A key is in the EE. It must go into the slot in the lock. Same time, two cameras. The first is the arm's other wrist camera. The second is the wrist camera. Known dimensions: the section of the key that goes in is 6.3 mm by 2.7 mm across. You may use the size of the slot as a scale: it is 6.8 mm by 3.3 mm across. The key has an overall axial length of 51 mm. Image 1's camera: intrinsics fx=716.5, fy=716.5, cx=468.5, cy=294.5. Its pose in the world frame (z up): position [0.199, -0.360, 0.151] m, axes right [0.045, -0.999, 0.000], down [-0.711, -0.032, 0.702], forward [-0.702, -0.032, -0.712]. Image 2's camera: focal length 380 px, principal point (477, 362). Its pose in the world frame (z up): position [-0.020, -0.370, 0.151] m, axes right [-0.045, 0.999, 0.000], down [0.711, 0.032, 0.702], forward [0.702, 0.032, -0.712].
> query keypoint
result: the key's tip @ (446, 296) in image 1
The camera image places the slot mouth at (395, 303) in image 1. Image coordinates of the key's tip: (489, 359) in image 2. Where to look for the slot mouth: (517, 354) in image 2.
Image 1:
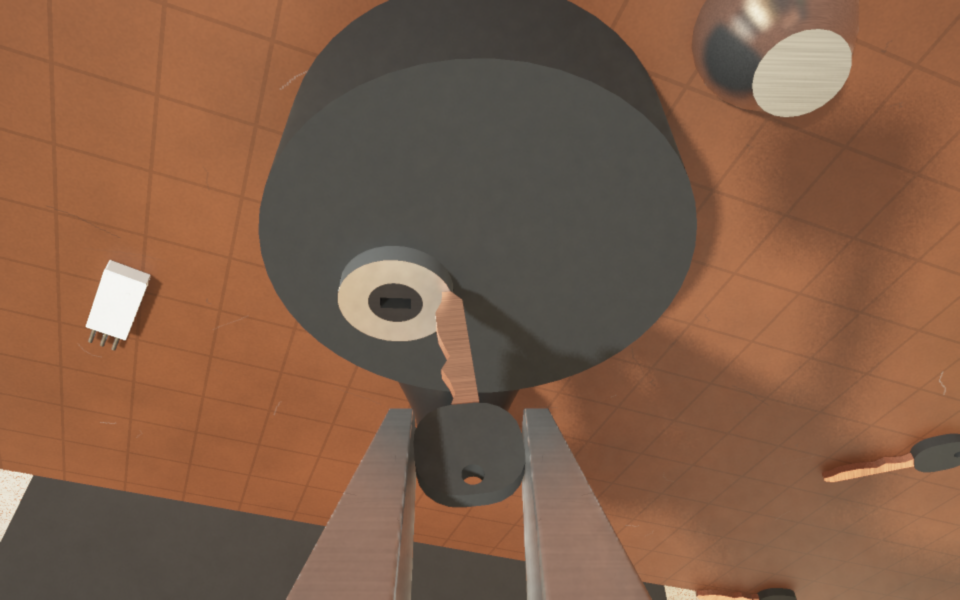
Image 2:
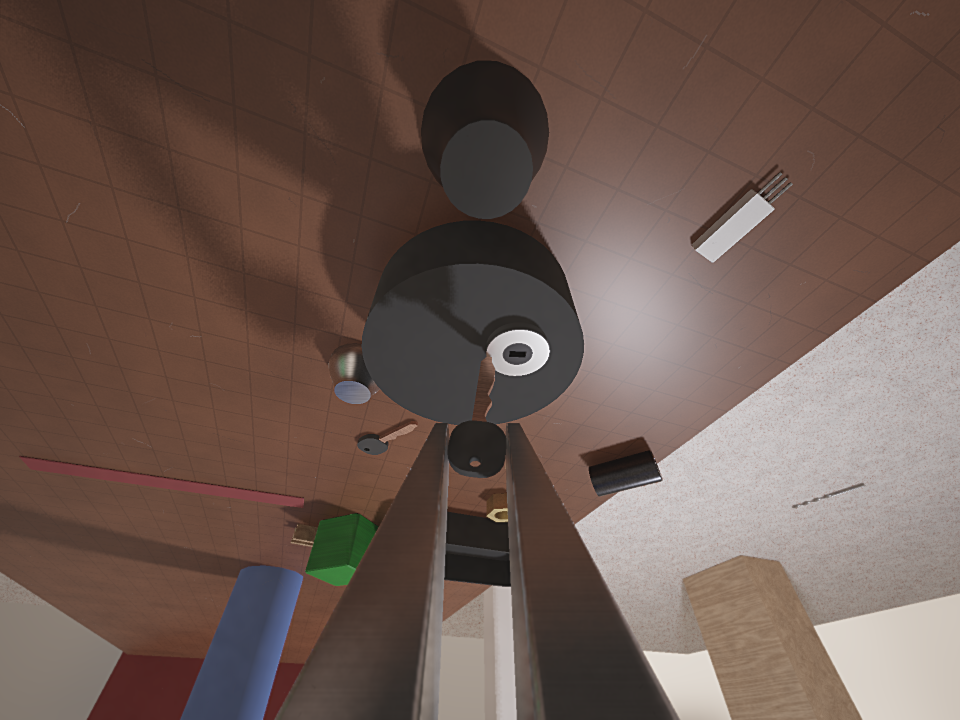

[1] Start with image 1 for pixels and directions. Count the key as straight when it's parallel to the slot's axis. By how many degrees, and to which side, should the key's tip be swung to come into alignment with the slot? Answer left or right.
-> 7 degrees, right
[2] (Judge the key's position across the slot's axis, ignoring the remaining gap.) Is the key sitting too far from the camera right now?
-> No
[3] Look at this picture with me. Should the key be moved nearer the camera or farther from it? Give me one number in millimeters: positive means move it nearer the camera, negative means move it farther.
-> -3.5 mm
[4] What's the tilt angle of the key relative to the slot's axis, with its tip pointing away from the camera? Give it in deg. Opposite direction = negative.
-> 3
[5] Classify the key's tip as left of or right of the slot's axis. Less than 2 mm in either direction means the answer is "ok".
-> right
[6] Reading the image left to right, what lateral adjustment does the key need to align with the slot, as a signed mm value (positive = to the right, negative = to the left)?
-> -11.1 mm
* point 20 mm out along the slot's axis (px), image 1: (388, 373)
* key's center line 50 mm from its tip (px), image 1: (474, 494)
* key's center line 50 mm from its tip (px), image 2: (474, 471)
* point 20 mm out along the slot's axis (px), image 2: (521, 391)
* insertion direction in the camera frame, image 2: [0.00, -0.70, 0.71]
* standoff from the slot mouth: 0.3 mm
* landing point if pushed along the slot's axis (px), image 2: (489, 358)
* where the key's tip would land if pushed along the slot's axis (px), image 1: (446, 295)
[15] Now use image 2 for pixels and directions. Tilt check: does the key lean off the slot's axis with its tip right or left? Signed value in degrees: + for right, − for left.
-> 7
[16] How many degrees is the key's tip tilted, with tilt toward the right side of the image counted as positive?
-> 7°
